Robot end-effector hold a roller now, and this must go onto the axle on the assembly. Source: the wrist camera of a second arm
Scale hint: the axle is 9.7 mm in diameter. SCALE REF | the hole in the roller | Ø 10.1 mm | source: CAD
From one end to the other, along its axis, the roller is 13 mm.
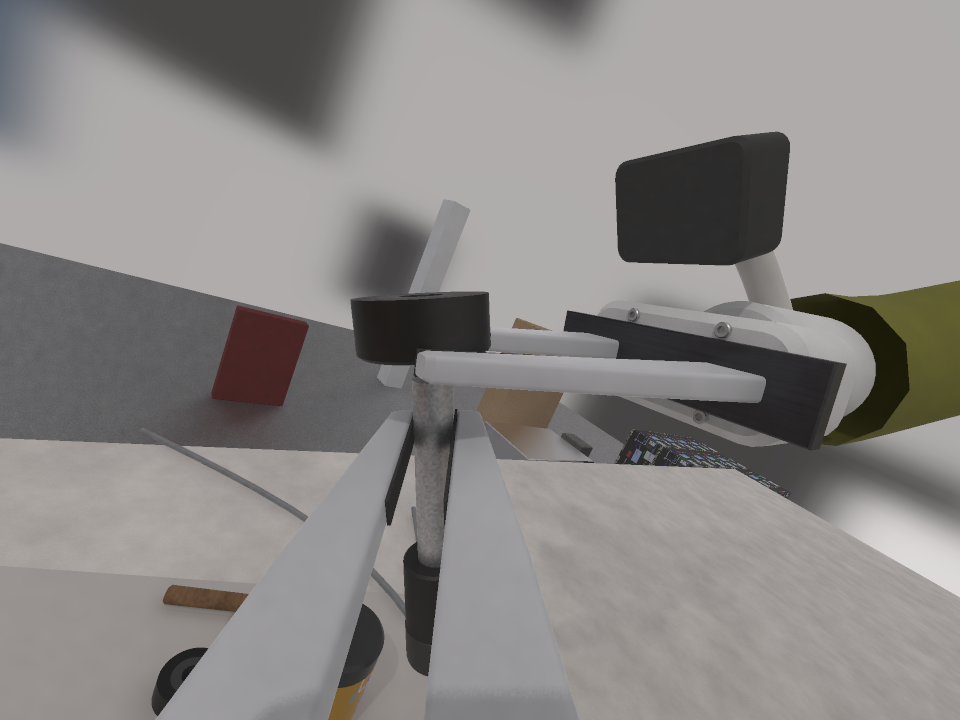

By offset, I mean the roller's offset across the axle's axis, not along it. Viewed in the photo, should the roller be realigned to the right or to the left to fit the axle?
Right

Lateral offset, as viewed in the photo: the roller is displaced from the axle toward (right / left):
Left

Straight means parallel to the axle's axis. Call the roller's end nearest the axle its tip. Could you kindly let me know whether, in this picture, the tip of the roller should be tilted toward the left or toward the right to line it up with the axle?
The tip should be tilted toward the left.
